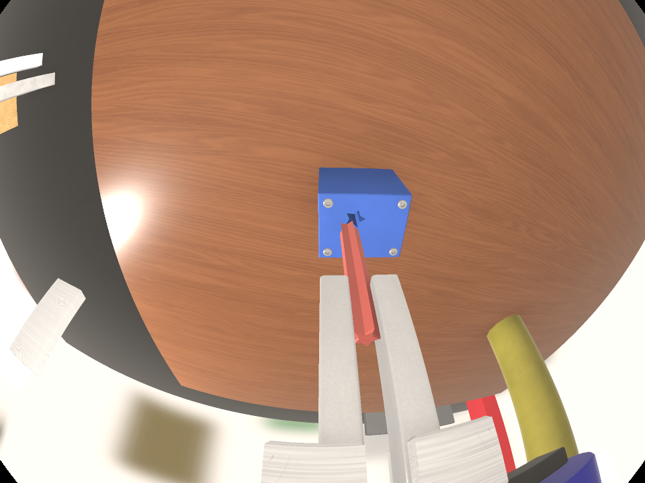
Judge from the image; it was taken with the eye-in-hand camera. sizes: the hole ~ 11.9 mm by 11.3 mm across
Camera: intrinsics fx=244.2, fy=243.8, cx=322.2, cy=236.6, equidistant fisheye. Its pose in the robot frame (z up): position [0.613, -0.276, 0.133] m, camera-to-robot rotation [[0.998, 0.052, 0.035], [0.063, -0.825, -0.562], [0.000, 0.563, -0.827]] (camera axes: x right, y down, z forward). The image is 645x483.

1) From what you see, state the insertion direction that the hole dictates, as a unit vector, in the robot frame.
[0.00, 0.00, -1.00]

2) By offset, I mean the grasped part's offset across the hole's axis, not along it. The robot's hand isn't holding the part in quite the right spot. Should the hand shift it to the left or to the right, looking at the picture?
It should shift it to the right.

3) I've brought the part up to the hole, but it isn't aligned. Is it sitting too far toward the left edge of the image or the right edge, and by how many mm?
The left edge, 5 mm

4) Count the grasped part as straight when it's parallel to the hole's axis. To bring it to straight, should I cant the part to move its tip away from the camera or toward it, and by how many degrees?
Tip toward the camera, 2.4°

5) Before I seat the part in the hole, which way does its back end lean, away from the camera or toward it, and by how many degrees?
Toward the camera, by 2.4 degrees.

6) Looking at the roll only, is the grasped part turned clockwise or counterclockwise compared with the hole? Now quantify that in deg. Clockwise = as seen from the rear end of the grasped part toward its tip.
clockwise, 3.2°

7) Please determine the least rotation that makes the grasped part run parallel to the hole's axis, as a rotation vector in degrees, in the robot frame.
[2, 0, 0]

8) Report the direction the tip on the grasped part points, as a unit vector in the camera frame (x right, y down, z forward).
[0.00, -0.53, 0.85]

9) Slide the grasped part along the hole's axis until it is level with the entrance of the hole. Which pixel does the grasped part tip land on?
[346, 219]

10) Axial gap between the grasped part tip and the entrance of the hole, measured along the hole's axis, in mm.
10 mm

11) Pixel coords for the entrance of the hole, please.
[355, 218]

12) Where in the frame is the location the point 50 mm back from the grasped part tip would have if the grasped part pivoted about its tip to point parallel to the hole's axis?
[359, 298]

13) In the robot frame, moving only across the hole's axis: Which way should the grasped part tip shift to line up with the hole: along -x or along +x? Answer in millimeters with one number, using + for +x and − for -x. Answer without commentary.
5

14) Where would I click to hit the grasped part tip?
[348, 228]
